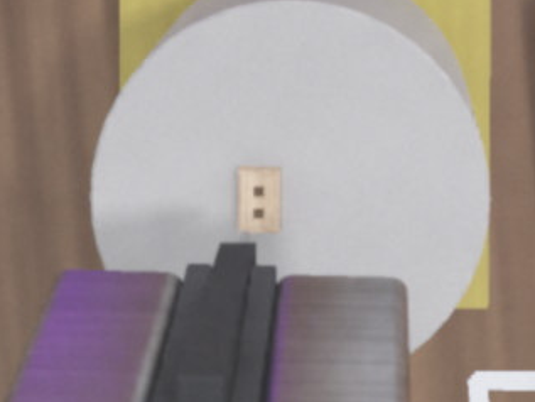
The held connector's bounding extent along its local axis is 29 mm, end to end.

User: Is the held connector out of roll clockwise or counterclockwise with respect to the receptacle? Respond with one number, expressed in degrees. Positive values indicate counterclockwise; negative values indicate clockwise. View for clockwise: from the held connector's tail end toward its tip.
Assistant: 0
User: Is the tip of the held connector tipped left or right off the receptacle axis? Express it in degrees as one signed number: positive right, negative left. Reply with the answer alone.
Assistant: 0
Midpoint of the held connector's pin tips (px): (245, 245)
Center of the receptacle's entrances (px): (258, 203)
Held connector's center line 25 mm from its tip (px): (207, 387)
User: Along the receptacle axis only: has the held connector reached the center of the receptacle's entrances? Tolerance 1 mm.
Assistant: No
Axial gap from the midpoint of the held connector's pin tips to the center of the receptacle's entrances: 11 mm
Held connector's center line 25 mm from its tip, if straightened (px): (206, 386)
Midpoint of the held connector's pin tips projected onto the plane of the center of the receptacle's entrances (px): (258, 202)
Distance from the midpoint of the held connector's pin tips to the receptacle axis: 0 mm
